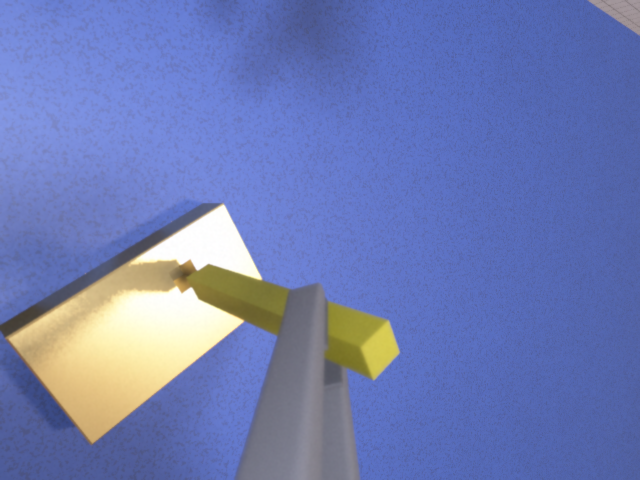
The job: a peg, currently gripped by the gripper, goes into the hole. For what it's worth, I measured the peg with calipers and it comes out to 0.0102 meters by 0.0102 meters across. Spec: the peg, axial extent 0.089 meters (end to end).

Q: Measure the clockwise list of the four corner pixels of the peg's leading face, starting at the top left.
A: (185, 277), (208, 262), (219, 284), (198, 299)
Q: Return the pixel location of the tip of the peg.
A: (203, 281)
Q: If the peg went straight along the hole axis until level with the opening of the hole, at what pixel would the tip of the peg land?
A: (187, 276)
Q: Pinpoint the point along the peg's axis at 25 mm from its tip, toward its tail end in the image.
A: (237, 294)
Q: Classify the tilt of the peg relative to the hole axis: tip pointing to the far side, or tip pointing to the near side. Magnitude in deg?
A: 2° to the near side
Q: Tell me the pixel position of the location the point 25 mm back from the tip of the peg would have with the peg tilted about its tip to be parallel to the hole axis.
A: (236, 290)
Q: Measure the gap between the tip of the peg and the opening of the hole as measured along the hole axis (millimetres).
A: 13.9
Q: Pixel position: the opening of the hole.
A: (186, 276)
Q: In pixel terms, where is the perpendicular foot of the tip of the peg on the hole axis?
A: (201, 280)
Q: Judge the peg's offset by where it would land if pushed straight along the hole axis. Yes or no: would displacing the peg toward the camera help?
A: Yes
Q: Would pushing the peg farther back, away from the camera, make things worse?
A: Yes
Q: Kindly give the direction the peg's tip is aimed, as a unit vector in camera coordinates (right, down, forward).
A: [-0.65, -0.11, 0.75]
